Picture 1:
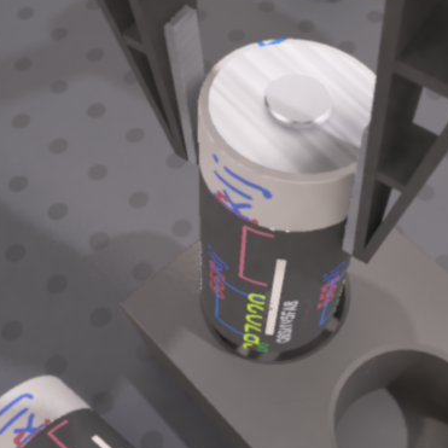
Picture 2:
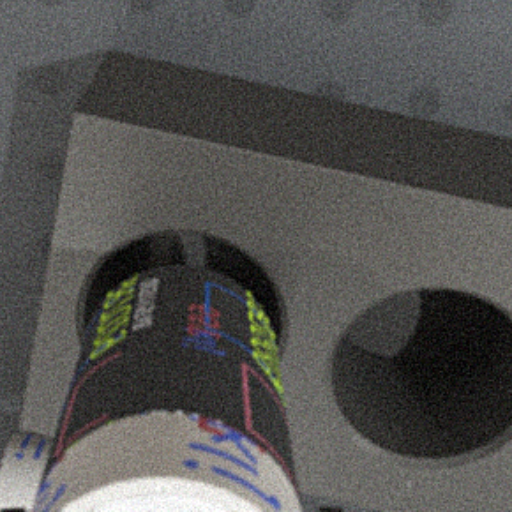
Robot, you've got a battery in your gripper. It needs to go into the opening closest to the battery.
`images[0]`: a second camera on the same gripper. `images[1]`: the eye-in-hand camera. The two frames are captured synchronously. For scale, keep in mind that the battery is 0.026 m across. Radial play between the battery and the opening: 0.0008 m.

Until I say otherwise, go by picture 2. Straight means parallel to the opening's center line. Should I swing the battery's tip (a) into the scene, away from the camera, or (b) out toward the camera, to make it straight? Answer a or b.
b
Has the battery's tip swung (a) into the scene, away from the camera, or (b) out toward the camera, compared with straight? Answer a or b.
a
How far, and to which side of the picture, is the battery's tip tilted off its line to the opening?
2.3° to the left
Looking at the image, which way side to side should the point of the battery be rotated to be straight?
Right
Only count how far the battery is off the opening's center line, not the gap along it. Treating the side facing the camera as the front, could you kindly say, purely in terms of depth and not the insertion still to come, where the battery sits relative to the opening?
Behind it
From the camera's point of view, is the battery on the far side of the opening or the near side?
The far side
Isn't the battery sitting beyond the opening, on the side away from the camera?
Yes
